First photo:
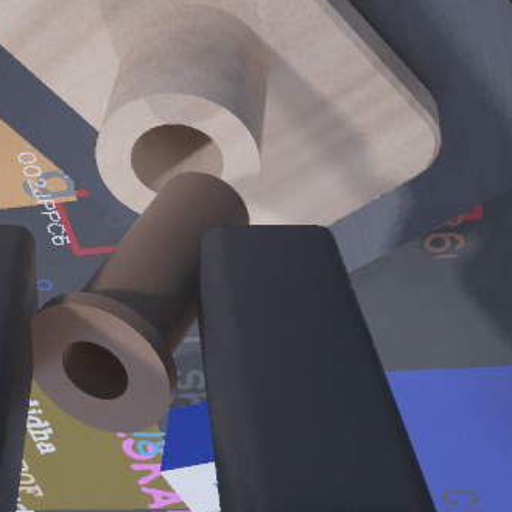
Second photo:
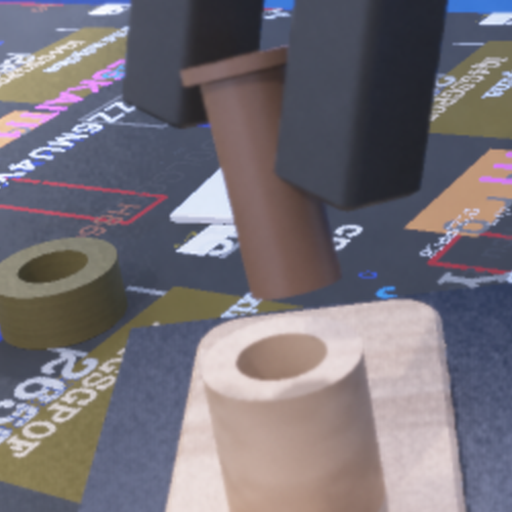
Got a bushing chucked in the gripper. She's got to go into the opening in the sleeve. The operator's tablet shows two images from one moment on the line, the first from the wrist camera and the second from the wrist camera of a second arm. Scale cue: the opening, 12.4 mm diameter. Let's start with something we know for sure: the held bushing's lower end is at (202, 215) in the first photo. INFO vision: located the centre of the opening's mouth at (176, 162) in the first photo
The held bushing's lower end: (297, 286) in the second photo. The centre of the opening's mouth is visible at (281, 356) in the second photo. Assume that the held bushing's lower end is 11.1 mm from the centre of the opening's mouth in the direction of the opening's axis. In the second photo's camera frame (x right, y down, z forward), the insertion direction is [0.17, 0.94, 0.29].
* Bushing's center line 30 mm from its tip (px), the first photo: (97, 367)
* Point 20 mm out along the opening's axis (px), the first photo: (156, 267)
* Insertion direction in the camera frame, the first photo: [0.16, -0.68, 0.72]
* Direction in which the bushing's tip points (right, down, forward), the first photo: [0.42, -0.53, 0.74]
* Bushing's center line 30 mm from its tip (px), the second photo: (242, 60)
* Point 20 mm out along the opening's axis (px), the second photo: (256, 220)
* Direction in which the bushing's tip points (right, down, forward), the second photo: [0.24, 0.97, 0.00]
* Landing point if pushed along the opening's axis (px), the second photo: (310, 362)
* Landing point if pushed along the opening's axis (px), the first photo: (211, 159)
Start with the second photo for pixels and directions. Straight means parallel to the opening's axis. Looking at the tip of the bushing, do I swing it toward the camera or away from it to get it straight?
Away
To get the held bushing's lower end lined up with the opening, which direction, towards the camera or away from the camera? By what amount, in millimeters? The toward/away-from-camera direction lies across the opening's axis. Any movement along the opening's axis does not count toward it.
Away, 2.9 mm
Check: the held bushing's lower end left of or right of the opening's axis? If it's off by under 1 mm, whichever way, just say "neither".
Right
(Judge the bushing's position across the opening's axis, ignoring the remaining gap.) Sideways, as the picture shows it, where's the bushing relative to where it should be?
Too far right
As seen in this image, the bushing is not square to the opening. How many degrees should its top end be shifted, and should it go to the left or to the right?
4 degrees, to the right
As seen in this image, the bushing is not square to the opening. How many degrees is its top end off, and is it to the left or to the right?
4 degrees, to the left
